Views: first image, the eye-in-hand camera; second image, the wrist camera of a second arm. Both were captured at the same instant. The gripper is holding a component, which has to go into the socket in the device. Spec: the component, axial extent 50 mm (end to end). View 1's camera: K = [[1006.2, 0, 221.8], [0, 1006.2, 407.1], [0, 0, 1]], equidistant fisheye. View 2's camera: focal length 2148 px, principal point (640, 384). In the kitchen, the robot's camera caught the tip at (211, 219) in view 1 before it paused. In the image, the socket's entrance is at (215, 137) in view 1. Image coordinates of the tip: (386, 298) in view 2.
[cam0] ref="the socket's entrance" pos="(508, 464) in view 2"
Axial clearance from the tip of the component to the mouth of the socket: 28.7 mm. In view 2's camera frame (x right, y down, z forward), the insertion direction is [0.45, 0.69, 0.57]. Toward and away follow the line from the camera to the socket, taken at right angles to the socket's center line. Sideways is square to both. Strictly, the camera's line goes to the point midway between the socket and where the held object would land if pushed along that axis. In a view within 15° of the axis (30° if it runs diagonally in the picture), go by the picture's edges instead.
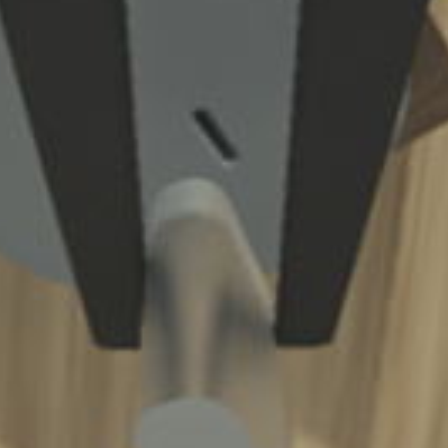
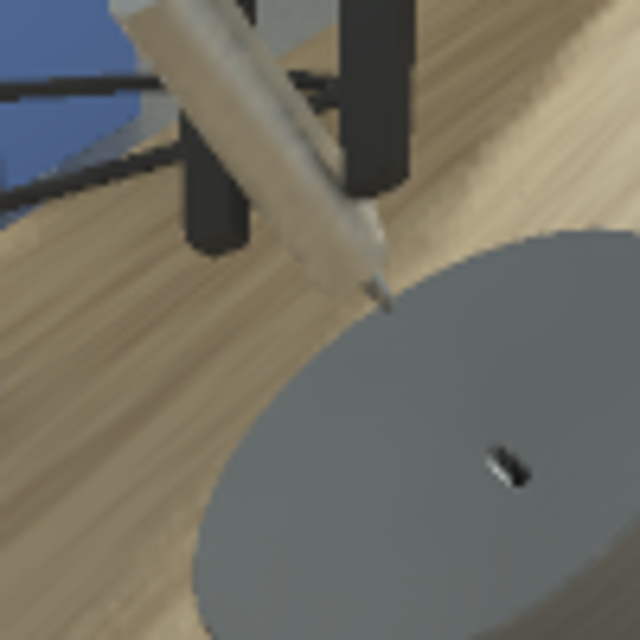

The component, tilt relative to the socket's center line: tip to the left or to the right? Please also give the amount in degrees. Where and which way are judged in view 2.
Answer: 0°

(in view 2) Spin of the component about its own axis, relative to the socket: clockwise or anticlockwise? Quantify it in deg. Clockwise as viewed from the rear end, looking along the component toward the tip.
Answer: 12° clockwise

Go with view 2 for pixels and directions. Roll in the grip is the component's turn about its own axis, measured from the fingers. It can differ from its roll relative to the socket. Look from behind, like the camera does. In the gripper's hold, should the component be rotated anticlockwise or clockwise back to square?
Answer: It should be rotated clockwise by 22 degrees.

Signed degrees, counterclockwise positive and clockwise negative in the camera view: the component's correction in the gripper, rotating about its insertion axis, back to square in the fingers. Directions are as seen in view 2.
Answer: -22°

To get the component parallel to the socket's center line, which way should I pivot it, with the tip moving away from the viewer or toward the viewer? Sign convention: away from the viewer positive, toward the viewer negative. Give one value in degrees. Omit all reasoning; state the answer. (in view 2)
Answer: 0

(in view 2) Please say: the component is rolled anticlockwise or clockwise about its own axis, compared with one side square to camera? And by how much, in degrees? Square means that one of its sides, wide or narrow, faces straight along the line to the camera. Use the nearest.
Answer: Hard to tell from this view: probably between 19° clockwise and 14° anticlockwise. A closer look or another angle would help.
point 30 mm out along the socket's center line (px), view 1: (218, 232)
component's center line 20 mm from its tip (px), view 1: (213, 305)
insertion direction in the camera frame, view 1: [-0.02, -0.64, 0.77]
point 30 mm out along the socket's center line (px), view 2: (385, 295)
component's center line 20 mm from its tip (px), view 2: (295, 173)
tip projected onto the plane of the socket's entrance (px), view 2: (503, 459)
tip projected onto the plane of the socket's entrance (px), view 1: (209, 129)

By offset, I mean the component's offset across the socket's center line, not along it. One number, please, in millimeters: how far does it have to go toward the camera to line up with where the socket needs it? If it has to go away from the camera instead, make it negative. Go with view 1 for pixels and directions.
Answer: -1.3 mm

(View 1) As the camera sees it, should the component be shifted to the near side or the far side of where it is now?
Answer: the far side
